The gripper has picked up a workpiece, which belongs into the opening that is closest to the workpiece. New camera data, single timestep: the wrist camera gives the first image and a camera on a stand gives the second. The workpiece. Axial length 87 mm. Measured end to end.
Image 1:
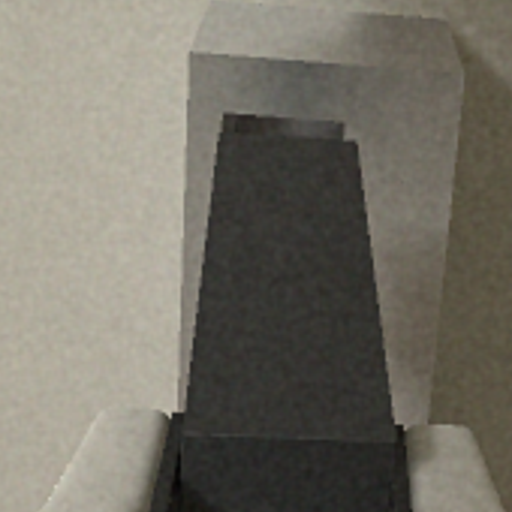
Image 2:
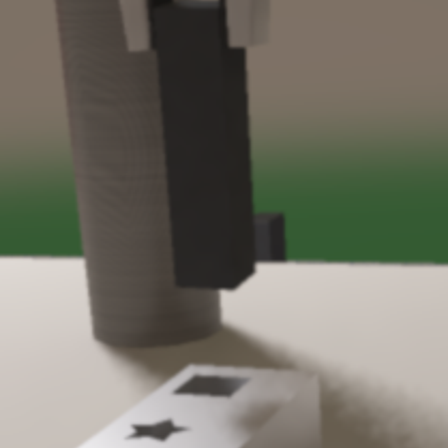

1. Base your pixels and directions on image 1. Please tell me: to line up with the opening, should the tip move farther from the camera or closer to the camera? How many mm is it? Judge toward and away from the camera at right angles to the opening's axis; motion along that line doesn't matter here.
farther, 7.5 mm

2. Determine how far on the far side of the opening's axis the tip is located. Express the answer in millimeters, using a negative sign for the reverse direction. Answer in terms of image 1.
-7.5

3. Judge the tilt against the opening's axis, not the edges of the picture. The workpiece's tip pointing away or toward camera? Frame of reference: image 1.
toward

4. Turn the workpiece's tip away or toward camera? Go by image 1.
away

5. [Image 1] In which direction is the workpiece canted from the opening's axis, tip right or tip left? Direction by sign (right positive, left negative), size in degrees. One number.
-2

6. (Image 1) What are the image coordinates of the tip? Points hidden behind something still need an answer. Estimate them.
(284, 199)

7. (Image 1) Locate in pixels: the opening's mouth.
(280, 175)

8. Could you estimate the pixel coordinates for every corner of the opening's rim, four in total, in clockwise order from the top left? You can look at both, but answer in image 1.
(222, 112), (345, 122), (336, 236), (217, 227)

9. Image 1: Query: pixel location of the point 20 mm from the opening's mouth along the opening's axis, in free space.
(276, 211)

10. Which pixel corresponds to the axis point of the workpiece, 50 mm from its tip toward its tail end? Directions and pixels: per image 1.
(284, 351)

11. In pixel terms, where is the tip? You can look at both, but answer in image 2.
(216, 279)

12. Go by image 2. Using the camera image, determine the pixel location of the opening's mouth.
(211, 385)

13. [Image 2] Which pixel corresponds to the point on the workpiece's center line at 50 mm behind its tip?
(206, 128)

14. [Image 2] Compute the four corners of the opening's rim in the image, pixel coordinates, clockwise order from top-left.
(169, 393), (194, 374), (252, 377), (229, 397)

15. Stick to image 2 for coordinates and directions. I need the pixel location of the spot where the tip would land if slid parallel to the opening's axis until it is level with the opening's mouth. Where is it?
(223, 379)

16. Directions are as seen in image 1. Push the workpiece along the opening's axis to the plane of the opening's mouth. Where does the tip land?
(291, 136)

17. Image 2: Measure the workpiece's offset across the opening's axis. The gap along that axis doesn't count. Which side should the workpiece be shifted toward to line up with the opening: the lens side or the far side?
the lens side
